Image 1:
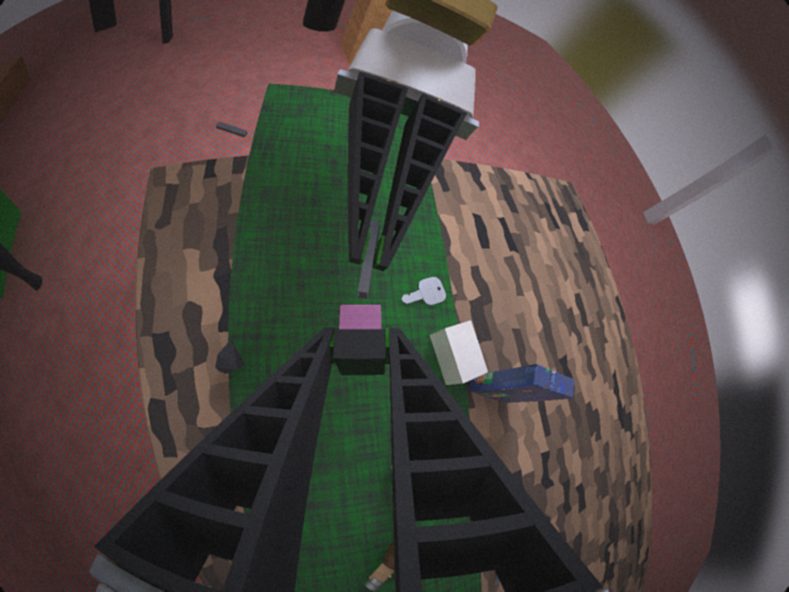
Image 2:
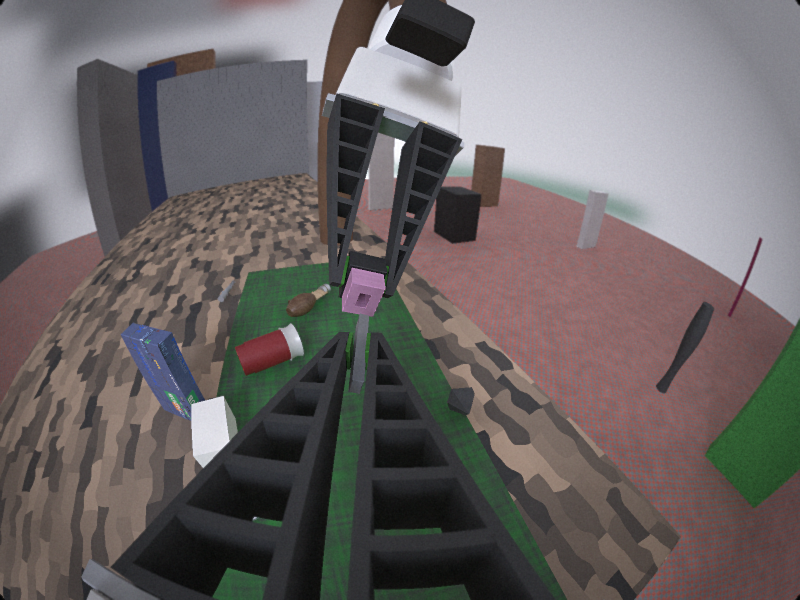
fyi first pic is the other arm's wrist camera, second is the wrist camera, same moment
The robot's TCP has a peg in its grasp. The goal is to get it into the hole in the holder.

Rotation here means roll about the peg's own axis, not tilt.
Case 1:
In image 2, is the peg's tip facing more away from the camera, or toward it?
away
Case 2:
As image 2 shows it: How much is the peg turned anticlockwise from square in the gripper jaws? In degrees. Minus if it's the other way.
-15
